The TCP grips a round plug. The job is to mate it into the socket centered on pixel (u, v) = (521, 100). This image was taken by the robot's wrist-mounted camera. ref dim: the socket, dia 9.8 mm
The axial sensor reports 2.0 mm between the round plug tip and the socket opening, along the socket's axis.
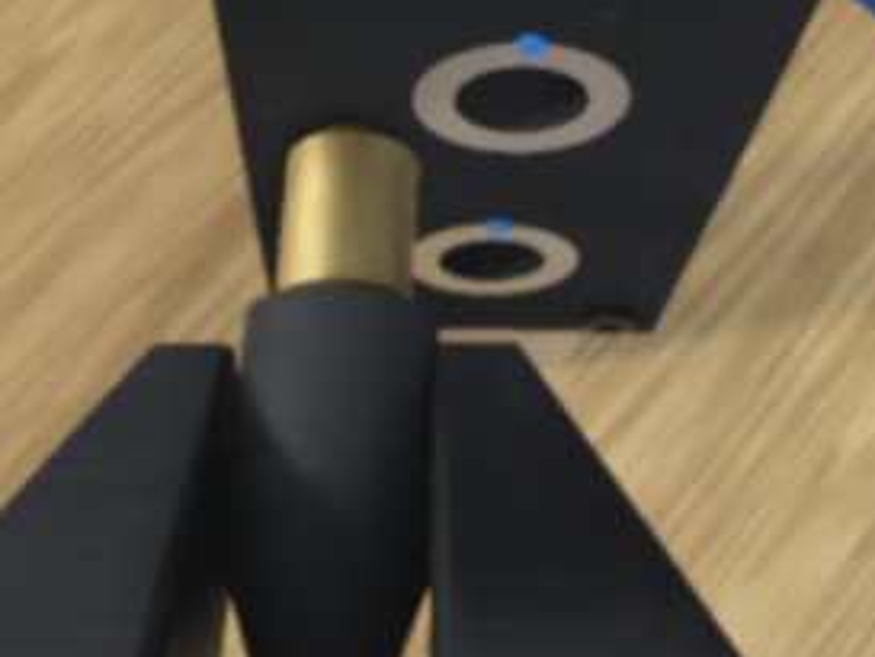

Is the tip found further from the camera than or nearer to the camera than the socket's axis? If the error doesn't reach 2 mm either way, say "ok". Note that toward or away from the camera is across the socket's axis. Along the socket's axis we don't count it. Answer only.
further

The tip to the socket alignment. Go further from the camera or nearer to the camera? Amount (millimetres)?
nearer, 3.4 mm

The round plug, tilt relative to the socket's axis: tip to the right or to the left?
right

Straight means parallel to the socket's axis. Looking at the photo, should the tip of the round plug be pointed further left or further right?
It should be pointed further left.

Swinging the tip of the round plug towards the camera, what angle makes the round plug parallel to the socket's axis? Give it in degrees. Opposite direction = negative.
+1.2

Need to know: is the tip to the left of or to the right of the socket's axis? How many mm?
left, 12.1 mm

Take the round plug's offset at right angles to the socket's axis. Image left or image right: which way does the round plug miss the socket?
Image left
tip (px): [354, 147]
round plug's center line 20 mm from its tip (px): [337, 406]
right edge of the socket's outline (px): [589, 101]
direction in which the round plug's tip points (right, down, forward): [0.03, -0.94, 0.34]
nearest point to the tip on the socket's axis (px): [522, 125]
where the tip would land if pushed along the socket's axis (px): [355, 123]
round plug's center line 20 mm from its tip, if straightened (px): [348, 408]
